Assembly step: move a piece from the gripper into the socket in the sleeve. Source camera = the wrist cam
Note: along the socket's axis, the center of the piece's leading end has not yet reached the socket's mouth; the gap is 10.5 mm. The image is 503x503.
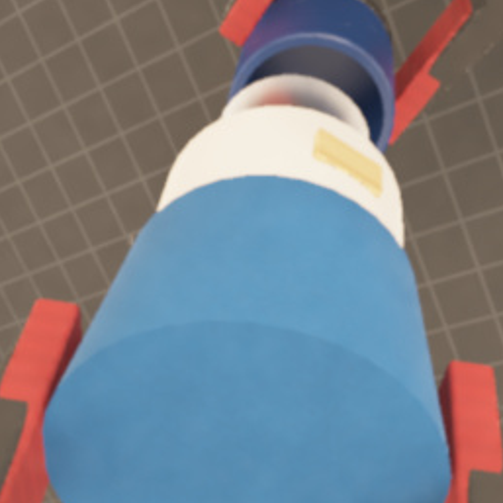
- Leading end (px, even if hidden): (292, 147)
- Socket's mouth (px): (309, 118)
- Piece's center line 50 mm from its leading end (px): (259, 362)
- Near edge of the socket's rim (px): (320, 45)
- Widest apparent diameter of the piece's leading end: 146 px
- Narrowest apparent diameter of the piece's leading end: 133 px
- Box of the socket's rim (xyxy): [237, 45, 384, 183]
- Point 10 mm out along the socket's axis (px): (306, 147)
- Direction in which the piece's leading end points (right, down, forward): [0.11, -0.67, 0.73]
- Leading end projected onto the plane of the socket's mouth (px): (296, 116)
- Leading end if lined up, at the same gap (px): (306, 148)

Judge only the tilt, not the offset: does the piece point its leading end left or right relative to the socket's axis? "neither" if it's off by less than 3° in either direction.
neither

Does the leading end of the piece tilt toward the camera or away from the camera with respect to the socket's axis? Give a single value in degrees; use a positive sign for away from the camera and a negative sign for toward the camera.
0
